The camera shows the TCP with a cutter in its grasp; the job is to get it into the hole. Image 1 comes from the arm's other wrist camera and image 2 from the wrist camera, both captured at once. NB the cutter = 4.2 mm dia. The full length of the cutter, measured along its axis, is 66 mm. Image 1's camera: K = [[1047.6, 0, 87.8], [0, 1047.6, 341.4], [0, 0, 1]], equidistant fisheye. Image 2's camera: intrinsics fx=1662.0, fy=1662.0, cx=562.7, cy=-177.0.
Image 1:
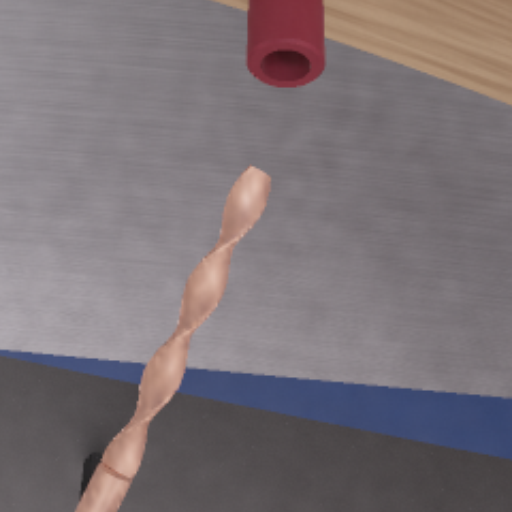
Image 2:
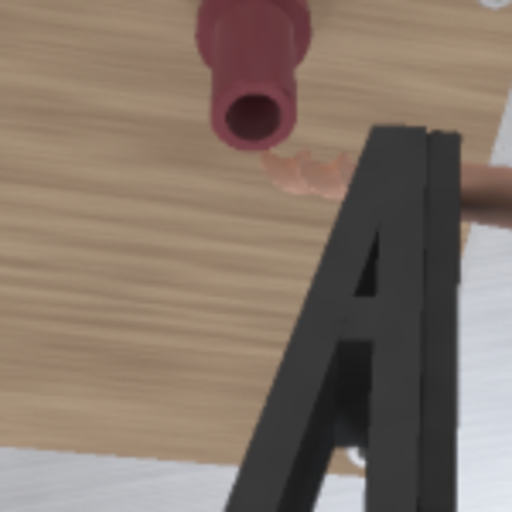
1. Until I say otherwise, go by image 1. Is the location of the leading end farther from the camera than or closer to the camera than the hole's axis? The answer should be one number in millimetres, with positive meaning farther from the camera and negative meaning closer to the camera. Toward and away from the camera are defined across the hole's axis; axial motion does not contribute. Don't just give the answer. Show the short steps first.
Image 1: leading end at [260, 171], hole at [285, 66]
Image 2: leading end at [275, 168], hole at [253, 117]
Let g be the gap along the axis, d the offset away from image 1's camera, and s the offset to the right in image 1
s ≈ -2.6 mm
In image 1 it looks 11.5 mm out along the axis: 0.78 g + 0.63 d + 0.01 s = 11.5
In image 2 it looks 4.8 mm out along the axis: 0.52 g - 0.83 d + 0.2 s = 4.8
Solving: g = 13.2 mm, d = 1.9 mm
Final answer: 1.9

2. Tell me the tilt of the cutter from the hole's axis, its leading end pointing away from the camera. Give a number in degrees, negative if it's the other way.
-26

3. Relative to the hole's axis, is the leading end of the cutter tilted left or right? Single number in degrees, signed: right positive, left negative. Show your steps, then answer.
Leading end at [260, 171]
30 mm back along its center line: [140, 420]
If it were straight, that would be at [248, 436]
The difference has a component of 116.3 px left
At about 9.73 px/mm, that's 116.3 / 9.73 = 12.0 mm
Its back end leans asin(12.0 / 30) = 24° that way, so its leading end points right
Final answer: 24
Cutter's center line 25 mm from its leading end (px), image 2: [370, 180]
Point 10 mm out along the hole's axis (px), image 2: [254, 171]
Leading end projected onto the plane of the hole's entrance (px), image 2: [274, 96]
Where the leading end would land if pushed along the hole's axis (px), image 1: [263, 75]
